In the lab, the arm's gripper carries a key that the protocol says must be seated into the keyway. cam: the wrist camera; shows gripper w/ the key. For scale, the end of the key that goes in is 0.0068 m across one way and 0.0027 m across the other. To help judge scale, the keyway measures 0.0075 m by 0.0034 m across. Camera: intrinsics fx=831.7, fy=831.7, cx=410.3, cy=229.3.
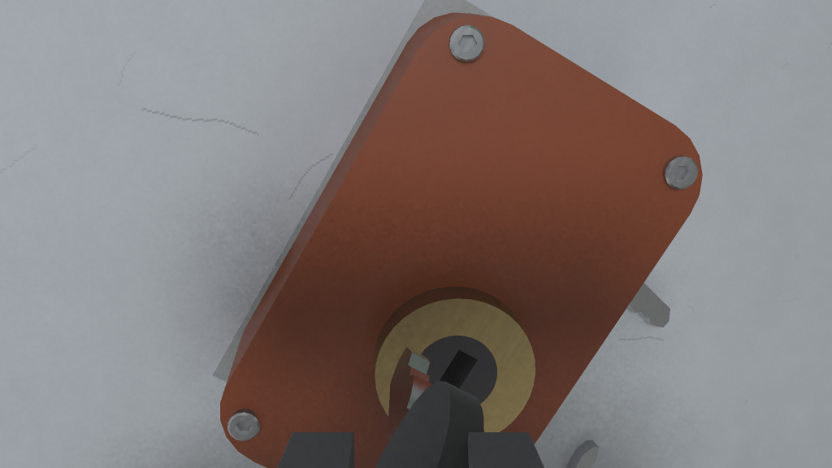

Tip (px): [411, 357]
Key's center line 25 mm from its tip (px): [411, 455]
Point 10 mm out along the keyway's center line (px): [464, 405]
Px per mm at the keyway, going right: 6.6
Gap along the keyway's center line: 10.8 mm
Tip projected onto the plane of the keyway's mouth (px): [406, 327]
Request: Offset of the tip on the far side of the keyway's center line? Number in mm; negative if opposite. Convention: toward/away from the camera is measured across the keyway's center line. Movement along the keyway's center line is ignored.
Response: -9.3
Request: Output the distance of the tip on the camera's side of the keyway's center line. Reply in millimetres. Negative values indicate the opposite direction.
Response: 9.3
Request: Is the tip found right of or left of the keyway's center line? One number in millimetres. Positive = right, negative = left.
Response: -5.7
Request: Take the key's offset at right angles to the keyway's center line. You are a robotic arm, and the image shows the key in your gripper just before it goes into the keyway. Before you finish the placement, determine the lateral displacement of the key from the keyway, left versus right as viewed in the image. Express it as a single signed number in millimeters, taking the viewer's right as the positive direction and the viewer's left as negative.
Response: -5.7 mm
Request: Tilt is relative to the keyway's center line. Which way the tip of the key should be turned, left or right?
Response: It should be turned to the left.
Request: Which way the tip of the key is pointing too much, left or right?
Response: It points too much to the right.
